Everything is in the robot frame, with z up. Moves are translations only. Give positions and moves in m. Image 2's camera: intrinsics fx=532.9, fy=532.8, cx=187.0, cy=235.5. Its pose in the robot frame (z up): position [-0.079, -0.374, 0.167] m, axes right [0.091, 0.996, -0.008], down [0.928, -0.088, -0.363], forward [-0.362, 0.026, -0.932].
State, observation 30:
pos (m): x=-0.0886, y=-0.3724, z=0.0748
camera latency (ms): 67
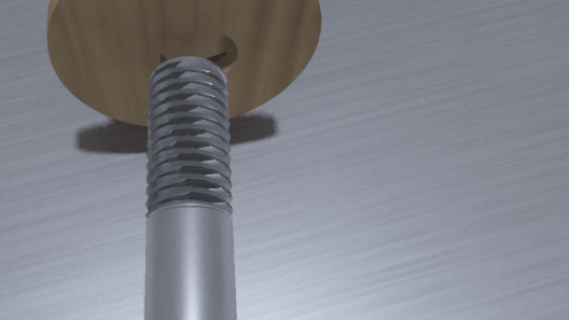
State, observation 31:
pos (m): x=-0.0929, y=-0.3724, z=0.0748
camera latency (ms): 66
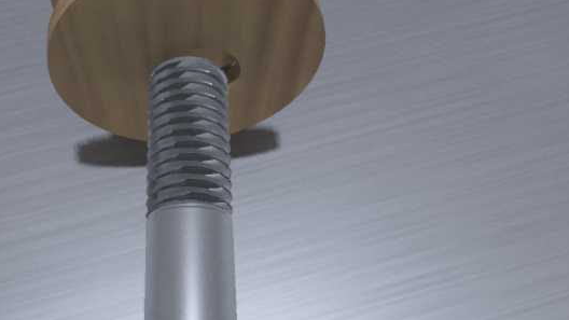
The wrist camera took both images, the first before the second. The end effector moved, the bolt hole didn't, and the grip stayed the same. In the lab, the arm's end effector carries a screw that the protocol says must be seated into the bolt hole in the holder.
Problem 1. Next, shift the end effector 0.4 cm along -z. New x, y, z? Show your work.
Now at x=-0.0929, y=-0.3724, z=0.0748
Move by x=0.0000, y=0.0000, z=-0.0040
x: -0.0929 + 0.0000 = -0.0929
y: -0.3724 + 0.0000 = -0.3724
z: 0.0748 - 0.0040 = 0.0708
=> x=-0.0929, y=-0.3724, z=0.0708
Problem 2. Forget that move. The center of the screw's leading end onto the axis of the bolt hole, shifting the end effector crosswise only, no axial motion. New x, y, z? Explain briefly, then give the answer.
Now at x=-0.0929, y=-0.3724, z=0.0748
Move by x=0.0000, y=0.0029, z=-0.0016
x: -0.0929 + 0.0000 = -0.0929
y: -0.3724 + 0.0029 = -0.3695
z: 0.0748 - 0.0016 = 0.0732
=> x=-0.0929, y=-0.3695, z=0.0732
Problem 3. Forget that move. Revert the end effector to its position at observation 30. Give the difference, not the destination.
x=0.0043, y=0.0000, z=0.0000
